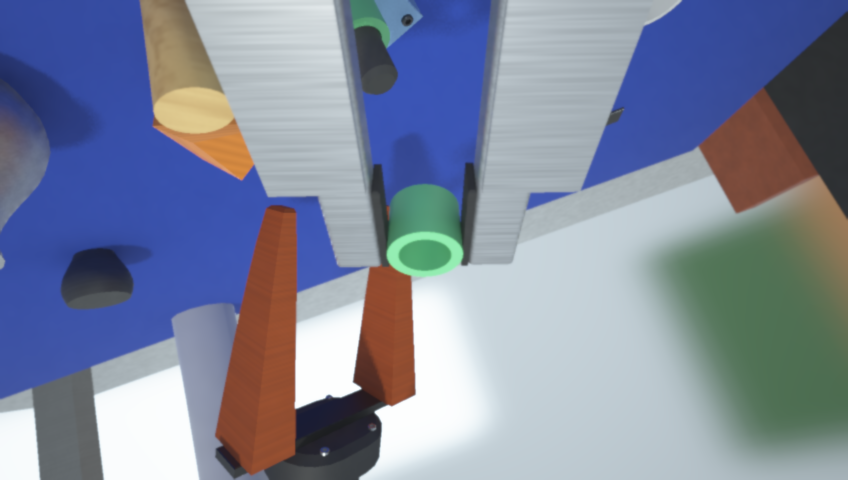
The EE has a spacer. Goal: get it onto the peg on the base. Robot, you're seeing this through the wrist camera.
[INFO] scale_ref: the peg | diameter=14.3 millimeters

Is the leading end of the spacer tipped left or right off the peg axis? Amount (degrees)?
17° right

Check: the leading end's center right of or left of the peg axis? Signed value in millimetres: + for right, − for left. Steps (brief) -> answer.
Leading end at (424, 208), peg at (381, 84)
Gap along the axis ≈ 49.3 mm
Pushed straight on, it lands at (369, 89)
Its miss has a component of 13.0 px left
Scale that way ≈ 2.83 px/mm
Offset = 13.0 / 2.83 = 4.6 mm
Answer: -4.6

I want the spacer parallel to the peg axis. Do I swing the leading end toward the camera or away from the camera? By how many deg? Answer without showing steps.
24° toward

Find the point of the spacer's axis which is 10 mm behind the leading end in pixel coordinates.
(424, 232)

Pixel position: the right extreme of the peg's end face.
(394, 78)

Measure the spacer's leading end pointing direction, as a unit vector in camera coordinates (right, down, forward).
[-0.01, -0.79, 0.62]

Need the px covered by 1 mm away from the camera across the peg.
1.8

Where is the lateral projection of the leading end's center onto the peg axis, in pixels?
(437, 202)
